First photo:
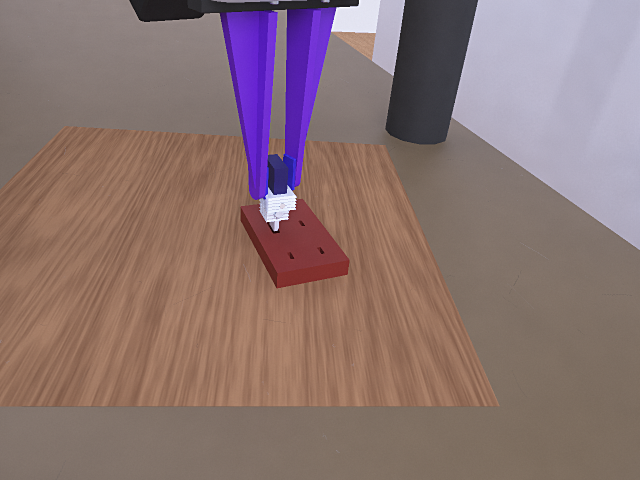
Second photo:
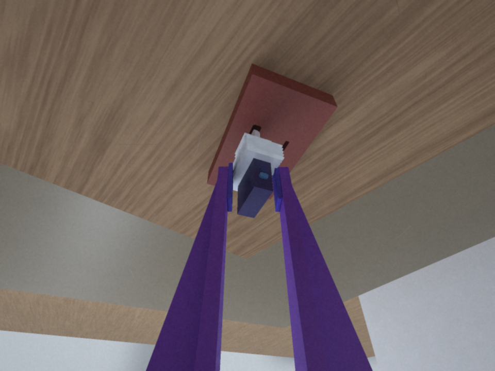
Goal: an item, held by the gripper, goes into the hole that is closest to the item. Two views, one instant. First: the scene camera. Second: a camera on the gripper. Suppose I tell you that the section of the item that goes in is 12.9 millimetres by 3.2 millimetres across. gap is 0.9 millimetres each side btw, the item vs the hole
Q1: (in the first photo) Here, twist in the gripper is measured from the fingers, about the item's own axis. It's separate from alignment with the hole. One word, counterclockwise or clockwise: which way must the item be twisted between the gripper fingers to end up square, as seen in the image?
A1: counterclockwise
